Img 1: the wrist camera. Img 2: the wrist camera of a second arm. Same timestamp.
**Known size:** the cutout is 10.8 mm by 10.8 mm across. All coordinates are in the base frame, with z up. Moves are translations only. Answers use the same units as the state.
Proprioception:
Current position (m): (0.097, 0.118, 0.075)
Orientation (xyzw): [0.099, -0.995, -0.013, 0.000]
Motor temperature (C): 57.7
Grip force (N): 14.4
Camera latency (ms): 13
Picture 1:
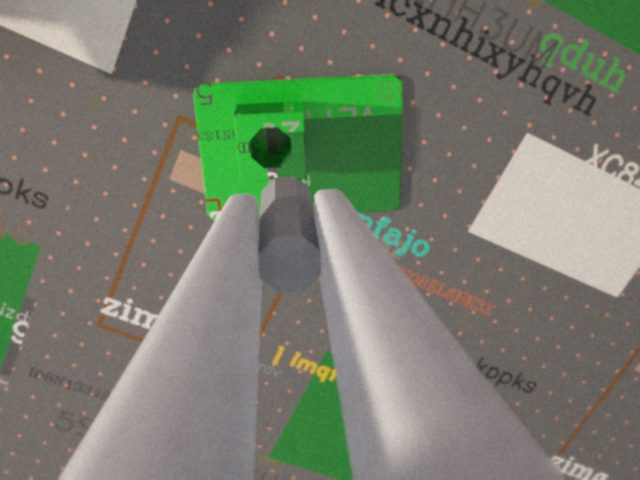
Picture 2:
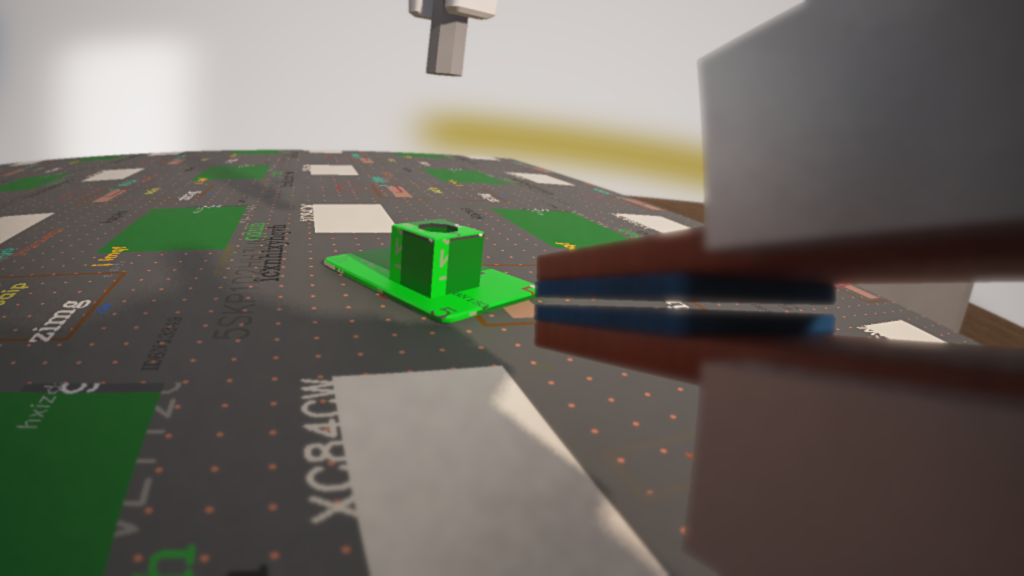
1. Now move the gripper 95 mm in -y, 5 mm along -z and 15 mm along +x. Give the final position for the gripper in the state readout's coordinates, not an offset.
(0.112, 0.023, 0.070)
